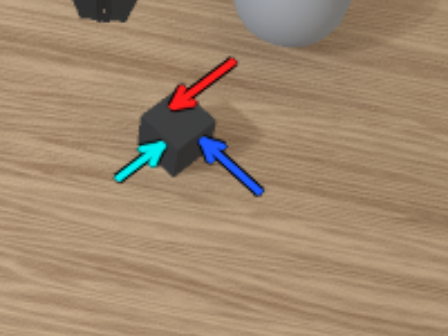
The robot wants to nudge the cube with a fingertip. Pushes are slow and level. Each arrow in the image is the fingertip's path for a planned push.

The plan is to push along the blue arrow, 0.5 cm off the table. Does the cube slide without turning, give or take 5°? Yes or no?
No
